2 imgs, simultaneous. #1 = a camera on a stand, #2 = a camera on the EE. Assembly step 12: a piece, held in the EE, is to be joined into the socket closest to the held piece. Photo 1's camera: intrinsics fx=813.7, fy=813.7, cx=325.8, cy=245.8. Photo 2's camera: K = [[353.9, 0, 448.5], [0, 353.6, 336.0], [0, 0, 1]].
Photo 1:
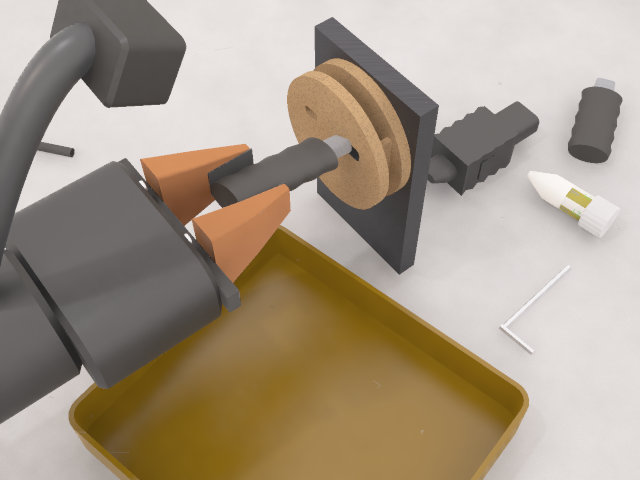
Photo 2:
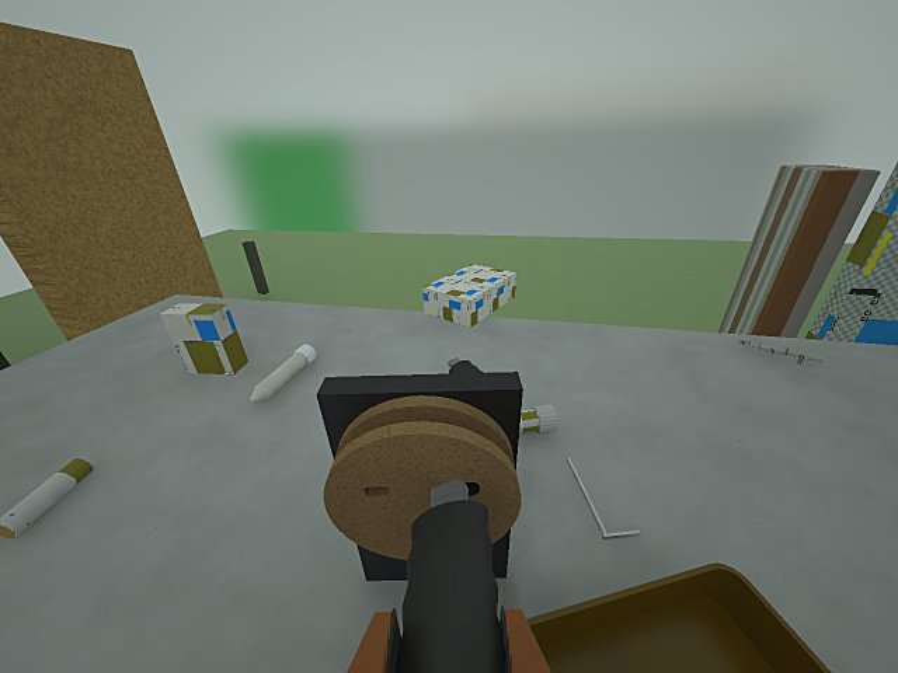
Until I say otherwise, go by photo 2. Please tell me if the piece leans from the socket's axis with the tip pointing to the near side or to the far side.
far side
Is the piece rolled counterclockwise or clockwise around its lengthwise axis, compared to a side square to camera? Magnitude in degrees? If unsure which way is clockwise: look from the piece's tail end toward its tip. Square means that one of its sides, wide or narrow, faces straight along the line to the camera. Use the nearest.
counterclockwise, 26°
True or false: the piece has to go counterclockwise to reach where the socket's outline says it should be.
False.
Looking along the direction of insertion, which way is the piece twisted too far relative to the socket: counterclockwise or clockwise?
counterclockwise
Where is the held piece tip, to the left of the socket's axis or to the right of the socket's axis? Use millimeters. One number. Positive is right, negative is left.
-3.9
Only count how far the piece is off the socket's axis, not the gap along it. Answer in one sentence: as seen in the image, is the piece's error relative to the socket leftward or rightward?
Its error is leftward.
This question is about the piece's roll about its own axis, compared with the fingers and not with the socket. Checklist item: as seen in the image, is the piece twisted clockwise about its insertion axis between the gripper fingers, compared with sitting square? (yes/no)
No
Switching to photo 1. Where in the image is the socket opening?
(350, 149)
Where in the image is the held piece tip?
(343, 143)
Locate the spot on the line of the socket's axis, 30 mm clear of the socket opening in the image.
(298, 180)
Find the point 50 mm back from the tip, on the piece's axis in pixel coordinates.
(255, 185)
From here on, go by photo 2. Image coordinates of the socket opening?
(460, 489)
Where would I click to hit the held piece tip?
(449, 489)
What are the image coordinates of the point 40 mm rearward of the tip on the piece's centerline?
(449, 615)
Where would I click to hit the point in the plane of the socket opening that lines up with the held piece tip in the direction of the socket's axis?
(449, 486)
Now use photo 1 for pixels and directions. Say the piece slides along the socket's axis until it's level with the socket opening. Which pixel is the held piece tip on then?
(344, 142)
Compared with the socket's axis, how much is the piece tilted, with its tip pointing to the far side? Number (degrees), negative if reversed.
6
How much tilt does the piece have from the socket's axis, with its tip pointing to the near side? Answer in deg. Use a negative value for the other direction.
-6
